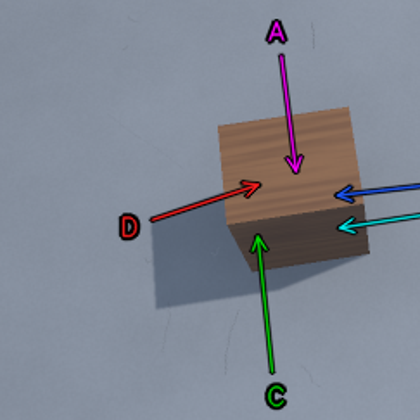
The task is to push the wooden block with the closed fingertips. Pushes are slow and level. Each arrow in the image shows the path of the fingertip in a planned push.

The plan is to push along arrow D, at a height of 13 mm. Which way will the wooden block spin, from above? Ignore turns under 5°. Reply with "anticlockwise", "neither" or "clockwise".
clockwise
